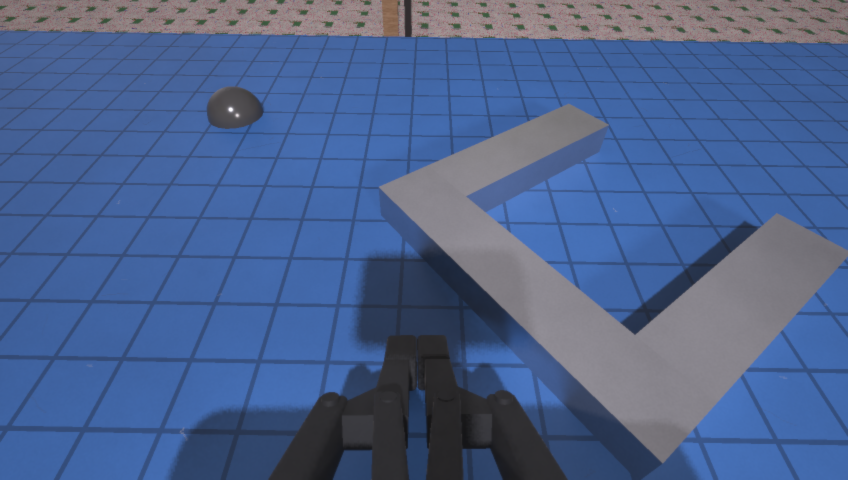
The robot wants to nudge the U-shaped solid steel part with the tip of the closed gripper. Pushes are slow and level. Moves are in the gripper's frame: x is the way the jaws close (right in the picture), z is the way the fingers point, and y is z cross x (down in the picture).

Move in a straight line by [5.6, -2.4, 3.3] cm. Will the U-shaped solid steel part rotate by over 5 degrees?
No.

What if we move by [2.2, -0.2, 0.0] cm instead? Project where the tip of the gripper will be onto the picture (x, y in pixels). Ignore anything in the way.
[476, 345]

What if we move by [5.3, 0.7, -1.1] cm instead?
[571, 384]

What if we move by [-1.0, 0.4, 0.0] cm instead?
[388, 362]

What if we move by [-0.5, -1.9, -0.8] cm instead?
[403, 309]
